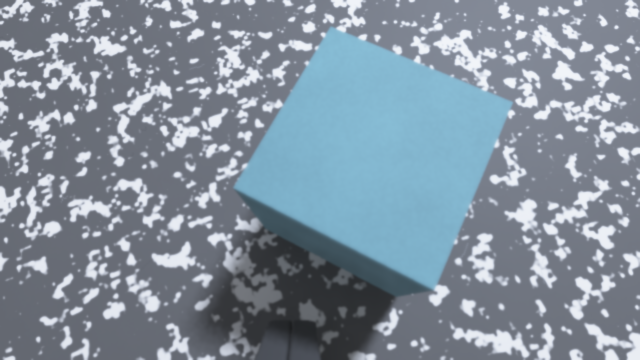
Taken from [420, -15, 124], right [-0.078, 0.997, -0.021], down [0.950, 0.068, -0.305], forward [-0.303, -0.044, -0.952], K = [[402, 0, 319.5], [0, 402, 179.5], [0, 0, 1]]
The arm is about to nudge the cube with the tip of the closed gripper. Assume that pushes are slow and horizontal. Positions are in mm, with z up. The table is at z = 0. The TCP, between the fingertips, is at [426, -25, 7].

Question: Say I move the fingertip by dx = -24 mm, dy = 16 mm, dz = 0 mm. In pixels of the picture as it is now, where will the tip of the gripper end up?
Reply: [357, 244]

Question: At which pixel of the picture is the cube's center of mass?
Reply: [367, 176]

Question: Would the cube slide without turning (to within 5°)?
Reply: No.

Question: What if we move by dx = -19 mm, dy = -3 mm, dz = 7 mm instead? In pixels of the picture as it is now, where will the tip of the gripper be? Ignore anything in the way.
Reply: [285, 251]

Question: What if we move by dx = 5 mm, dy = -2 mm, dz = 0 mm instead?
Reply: [283, 346]

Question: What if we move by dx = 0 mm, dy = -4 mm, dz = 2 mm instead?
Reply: [278, 326]
